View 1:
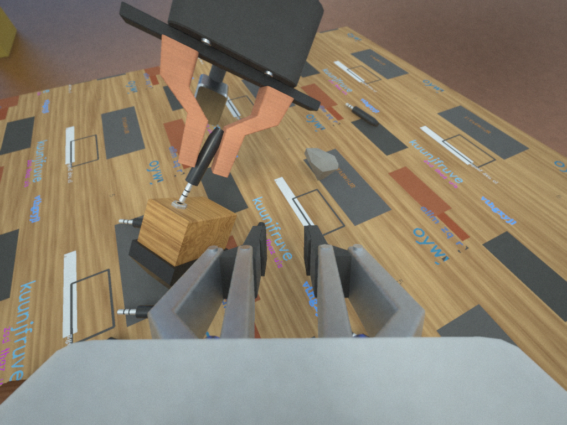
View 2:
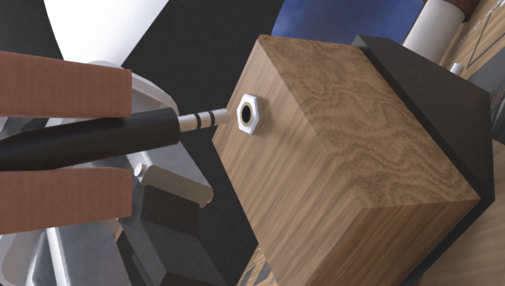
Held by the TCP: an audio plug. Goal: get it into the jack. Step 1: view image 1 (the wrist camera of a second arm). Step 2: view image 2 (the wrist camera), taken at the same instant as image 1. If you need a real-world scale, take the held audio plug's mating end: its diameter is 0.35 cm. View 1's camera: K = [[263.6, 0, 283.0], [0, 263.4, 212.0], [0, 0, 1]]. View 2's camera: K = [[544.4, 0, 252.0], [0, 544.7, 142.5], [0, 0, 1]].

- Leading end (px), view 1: (181, 201)
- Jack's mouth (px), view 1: (180, 203)
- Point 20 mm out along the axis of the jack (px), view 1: (188, 174)
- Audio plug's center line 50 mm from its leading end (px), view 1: (219, 131)
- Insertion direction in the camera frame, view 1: [-0.36, 0.90, 0.24]
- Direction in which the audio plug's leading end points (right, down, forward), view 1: [-0.52, 0.84, 0.17]
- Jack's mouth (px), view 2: (246, 114)
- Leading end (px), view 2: (227, 115)
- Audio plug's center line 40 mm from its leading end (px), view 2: (50, 148)
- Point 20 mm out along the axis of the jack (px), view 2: (164, 111)
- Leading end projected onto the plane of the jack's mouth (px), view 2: (237, 115)
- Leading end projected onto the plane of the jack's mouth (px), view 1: (180, 205)
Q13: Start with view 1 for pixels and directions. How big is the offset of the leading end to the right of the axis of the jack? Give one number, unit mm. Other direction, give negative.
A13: 0
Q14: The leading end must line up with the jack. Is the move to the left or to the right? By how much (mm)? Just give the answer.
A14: 0 mm
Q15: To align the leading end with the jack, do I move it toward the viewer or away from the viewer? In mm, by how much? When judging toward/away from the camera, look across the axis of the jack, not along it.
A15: Away, 4 mm
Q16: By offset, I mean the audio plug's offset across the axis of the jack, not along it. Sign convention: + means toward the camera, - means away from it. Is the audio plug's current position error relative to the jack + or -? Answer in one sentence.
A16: The error is +.
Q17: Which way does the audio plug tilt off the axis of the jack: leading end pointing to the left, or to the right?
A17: Left
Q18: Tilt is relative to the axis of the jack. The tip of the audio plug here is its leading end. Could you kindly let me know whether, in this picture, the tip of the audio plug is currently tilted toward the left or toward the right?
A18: The tip is tilted toward the left.
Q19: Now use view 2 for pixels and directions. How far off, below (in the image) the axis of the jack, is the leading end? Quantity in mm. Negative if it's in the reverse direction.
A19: 0
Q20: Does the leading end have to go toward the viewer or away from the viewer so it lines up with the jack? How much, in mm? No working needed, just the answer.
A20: Toward, 4 mm
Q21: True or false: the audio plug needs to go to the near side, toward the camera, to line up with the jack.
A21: True
